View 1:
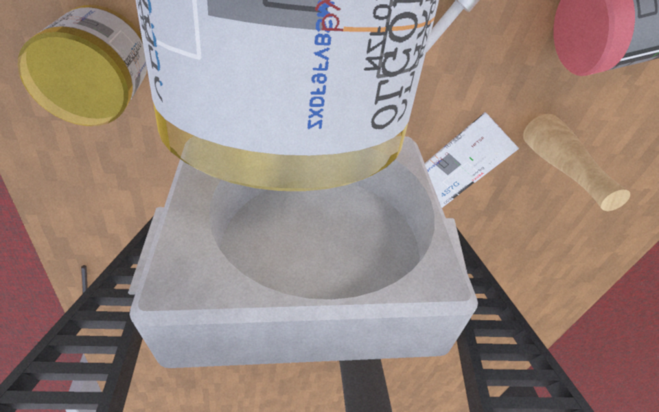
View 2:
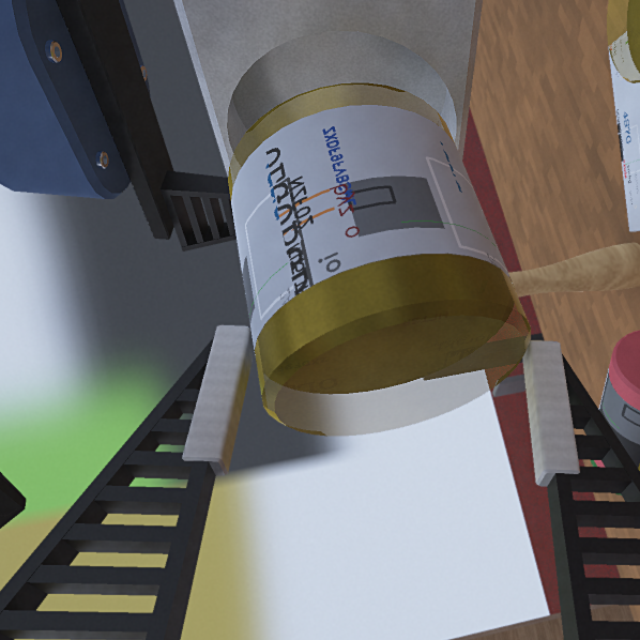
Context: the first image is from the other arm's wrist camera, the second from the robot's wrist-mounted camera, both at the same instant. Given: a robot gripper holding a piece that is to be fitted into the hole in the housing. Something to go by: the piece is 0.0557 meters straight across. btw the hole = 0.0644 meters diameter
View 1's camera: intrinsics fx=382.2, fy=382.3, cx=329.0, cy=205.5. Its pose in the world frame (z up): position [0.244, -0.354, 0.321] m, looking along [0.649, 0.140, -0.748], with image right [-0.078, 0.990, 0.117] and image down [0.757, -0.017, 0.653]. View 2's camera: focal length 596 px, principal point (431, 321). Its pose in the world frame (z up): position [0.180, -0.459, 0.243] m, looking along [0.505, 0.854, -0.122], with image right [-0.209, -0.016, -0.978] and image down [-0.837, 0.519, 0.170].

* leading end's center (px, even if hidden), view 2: (344, 172)
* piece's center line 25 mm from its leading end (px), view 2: (367, 252)
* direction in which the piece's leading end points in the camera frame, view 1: [-0.11, 0.80, 0.59]
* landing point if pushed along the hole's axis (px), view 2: (339, 107)
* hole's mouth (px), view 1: (323, 202)
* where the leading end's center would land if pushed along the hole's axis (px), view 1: (287, 205)
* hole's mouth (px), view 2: (345, 138)
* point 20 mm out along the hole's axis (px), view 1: (327, 145)
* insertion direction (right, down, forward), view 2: [-0.14, -0.83, 0.54]
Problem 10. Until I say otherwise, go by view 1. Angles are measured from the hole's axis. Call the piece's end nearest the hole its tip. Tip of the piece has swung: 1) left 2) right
1
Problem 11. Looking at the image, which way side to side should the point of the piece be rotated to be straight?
Right
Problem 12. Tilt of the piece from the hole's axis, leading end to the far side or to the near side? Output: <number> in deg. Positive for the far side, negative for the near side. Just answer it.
-8.4
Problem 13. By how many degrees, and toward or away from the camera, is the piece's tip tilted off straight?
8.4 degrees, toward the camera.
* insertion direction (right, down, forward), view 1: [-0.06, 0.71, 0.71]
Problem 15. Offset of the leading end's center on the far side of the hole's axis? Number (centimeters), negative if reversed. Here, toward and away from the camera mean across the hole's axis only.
-0.15
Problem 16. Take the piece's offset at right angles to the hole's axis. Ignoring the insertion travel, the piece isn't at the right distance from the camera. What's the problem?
It's too close to the camera.
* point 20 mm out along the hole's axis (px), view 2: (350, 187)
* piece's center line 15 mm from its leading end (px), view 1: (288, 66)
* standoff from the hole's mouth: 2.54 cm
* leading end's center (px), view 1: (285, 129)
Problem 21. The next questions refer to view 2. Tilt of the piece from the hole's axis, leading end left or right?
left
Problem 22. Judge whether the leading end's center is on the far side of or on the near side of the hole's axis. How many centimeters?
1.05 cm to the near side
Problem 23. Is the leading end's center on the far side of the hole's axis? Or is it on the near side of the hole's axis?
near side
